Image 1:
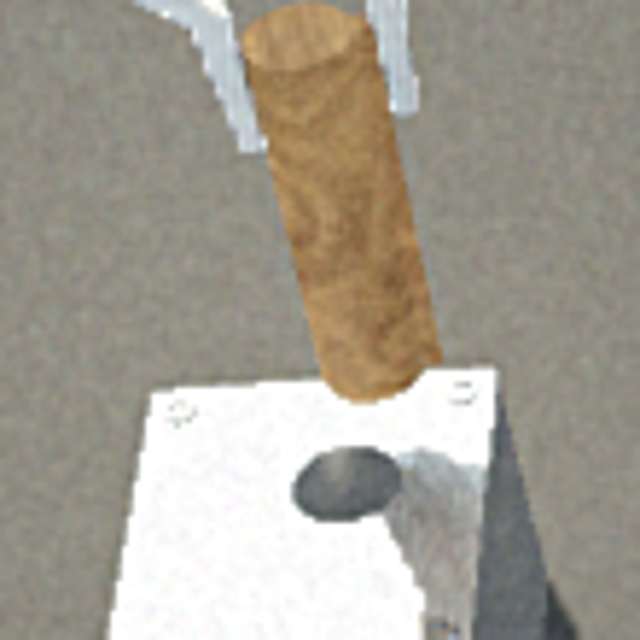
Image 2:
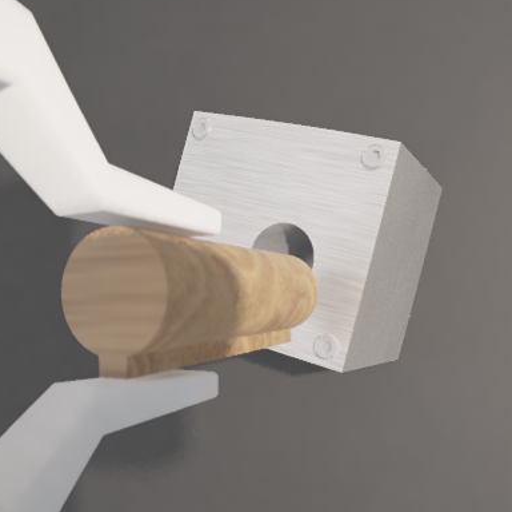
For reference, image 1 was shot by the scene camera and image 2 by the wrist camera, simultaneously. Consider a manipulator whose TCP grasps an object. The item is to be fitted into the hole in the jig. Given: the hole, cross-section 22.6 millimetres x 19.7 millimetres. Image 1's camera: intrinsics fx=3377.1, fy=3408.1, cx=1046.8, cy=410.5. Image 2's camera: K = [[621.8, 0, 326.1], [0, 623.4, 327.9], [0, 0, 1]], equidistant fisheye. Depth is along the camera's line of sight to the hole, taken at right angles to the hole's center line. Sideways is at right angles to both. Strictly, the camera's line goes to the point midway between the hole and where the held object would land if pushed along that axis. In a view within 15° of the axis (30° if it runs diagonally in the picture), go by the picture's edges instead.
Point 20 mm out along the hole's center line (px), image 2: (246, 250)
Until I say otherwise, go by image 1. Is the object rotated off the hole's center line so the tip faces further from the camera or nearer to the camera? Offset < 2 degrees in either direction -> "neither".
Nearer
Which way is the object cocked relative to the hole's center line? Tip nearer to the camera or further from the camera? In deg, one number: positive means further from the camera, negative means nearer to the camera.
-6
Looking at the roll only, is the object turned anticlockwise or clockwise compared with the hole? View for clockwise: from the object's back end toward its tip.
Anticlockwise
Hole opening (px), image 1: (345, 483)
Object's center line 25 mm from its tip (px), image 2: (242, 291)
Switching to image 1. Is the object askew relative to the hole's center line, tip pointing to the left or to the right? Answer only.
Left
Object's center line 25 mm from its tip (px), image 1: (348, 260)
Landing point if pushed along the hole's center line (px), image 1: (393, 435)
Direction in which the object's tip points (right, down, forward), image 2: [0.26, -0.05, 0.96]
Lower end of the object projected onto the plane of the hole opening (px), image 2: (309, 294)
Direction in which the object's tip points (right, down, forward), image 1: [0.04, 0.75, 0.67]
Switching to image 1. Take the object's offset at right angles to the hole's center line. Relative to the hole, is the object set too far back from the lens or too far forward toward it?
Too far back from the lens, 7.9 mm.
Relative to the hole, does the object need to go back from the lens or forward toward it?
Forward toward the lens, 7.9 mm.
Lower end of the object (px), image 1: (374, 370)
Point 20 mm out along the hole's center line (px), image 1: (321, 408)
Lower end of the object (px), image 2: (282, 292)
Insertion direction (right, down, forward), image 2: [0.36, -0.01, 0.93]
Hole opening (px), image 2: (281, 257)
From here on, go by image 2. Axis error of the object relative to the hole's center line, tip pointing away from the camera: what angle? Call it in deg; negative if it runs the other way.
6
